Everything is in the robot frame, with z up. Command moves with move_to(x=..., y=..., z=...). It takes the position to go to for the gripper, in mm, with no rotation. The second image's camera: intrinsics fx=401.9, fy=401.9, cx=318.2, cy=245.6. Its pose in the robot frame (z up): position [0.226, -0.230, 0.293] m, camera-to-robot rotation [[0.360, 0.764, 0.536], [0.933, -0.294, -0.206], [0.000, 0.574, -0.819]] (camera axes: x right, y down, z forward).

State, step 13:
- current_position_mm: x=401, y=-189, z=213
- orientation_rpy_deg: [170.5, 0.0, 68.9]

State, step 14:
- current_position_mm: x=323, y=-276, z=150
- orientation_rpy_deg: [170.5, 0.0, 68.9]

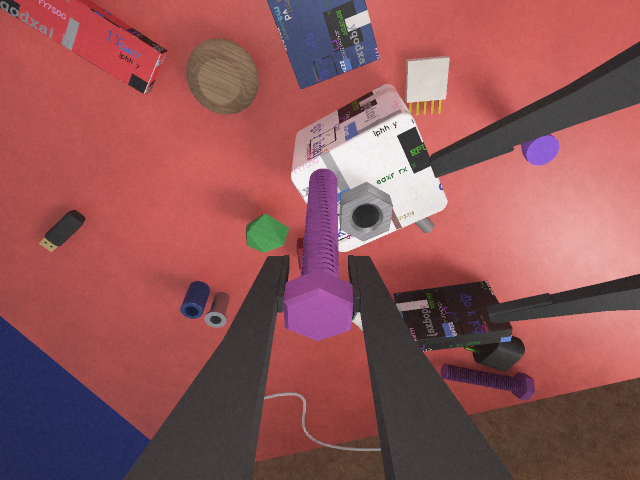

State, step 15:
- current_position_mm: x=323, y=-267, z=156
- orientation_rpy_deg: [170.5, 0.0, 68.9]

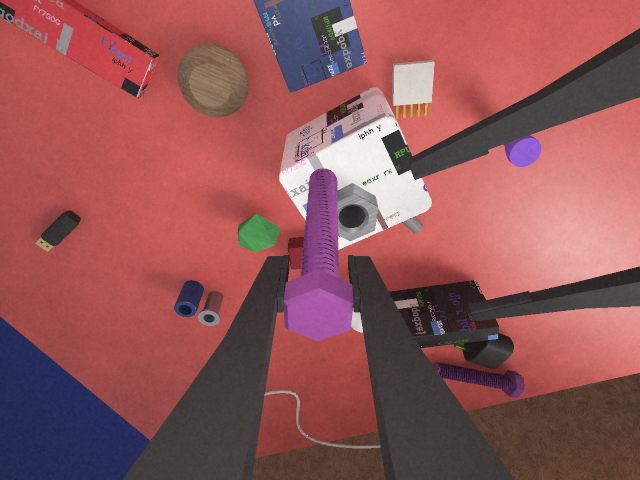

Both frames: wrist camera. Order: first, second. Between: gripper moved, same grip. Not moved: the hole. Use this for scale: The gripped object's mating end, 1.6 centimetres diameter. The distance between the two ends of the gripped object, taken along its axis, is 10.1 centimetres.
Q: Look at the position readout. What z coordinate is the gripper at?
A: 156
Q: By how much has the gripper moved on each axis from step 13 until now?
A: x=-78, y=-78, z=-57
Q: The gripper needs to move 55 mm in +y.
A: move_to(x=323, y=-212, z=156)
